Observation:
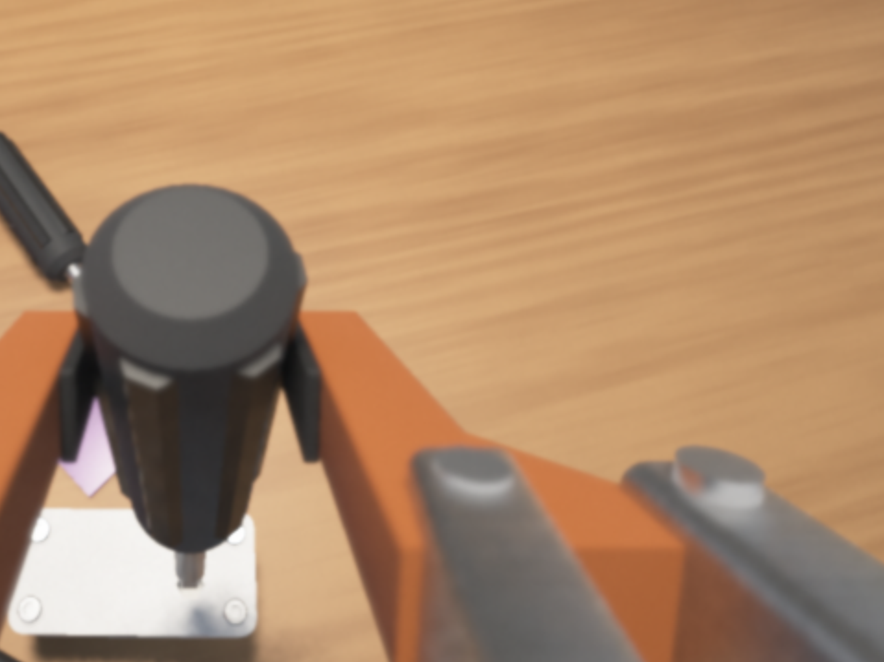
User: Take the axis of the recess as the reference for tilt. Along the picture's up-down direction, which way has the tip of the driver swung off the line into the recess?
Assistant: Downward
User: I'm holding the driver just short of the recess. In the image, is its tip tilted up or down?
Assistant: Down
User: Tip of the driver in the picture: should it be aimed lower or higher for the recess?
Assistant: higher
